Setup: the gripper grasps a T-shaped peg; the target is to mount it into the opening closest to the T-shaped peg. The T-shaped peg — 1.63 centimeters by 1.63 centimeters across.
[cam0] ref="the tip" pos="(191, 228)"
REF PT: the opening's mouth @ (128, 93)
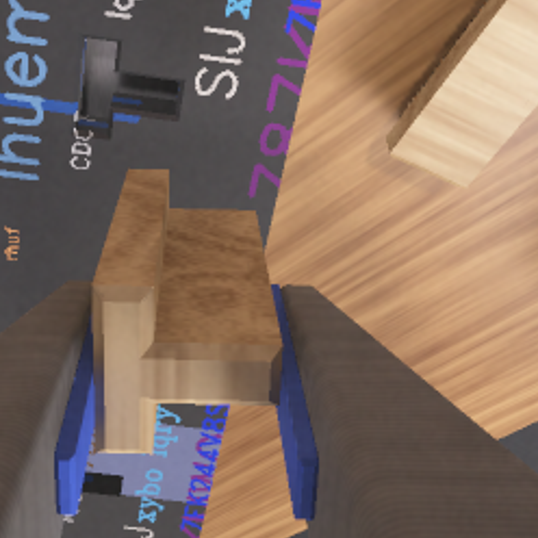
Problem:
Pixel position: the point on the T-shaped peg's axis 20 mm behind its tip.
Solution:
(189, 288)
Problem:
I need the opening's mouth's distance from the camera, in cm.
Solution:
14.2 cm
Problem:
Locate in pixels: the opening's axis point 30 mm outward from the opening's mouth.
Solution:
(112, 176)
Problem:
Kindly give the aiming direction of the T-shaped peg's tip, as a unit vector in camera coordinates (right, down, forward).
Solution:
[0.02, -0.30, 0.95]
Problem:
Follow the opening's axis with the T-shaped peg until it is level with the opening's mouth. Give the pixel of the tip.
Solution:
(193, 114)
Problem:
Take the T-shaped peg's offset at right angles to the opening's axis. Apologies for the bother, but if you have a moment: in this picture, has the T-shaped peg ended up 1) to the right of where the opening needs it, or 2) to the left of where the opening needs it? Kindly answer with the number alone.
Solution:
1
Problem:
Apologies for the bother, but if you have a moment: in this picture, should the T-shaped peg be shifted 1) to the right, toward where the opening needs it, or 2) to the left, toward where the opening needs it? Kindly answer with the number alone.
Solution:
2
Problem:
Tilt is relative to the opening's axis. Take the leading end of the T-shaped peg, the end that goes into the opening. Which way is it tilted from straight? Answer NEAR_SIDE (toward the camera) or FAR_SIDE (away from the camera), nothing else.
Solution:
FAR_SIDE
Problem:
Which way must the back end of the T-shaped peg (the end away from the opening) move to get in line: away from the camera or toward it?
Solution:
Away from the camera
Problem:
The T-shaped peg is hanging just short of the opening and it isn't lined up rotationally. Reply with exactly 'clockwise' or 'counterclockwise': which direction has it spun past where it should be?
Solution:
counterclockwise
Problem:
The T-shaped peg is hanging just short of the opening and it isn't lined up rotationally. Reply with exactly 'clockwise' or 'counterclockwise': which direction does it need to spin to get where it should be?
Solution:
clockwise
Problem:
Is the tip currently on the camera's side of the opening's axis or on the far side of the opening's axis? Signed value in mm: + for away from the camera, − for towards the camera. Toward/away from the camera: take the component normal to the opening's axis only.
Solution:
2
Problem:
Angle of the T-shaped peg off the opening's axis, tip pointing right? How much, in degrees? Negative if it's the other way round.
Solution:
1
